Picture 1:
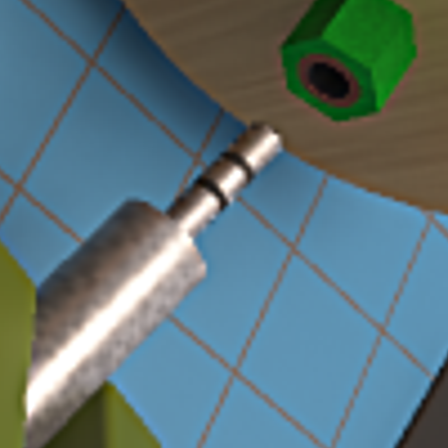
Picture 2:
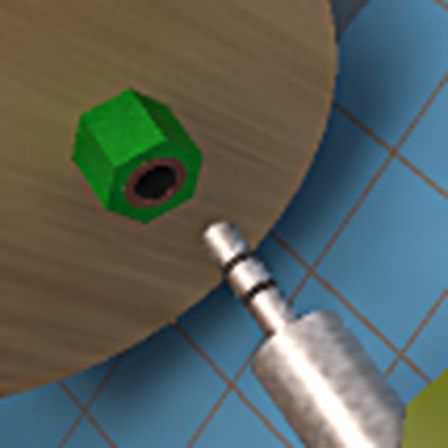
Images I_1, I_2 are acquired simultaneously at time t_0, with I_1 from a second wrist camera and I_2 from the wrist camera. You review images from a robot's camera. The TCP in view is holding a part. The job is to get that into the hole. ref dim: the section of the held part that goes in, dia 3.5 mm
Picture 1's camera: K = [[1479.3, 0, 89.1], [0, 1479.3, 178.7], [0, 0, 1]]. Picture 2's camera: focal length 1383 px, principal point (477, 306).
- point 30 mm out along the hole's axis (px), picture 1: (148, 336)
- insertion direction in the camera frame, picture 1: [0.54, -0.69, 0.48]

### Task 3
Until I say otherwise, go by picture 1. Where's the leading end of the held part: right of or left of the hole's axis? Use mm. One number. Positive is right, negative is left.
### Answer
-1.5

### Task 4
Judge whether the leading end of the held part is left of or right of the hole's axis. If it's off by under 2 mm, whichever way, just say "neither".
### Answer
neither
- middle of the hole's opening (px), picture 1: (328, 80)

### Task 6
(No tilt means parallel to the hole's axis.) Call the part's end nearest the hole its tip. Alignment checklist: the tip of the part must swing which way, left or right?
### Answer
left

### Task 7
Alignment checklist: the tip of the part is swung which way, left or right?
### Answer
right
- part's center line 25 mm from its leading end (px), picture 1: (74, 330)
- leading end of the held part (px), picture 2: (214, 229)
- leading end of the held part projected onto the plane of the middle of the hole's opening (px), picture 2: (186, 191)
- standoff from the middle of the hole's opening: 5.6 mm
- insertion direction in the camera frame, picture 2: [-0.55, -0.68, 0.49]
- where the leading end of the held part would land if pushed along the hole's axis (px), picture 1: (299, 91)

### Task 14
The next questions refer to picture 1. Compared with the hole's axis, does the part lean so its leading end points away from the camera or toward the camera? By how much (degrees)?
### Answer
toward, 7°
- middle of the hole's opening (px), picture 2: (155, 182)
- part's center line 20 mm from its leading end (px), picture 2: (333, 395)
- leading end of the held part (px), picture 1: (269, 133)

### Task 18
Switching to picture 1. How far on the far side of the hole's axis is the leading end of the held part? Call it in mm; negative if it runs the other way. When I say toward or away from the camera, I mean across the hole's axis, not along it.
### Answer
3.6

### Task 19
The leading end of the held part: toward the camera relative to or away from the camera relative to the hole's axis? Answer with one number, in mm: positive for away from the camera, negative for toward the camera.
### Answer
3.6
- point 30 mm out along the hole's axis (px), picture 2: (315, 415)
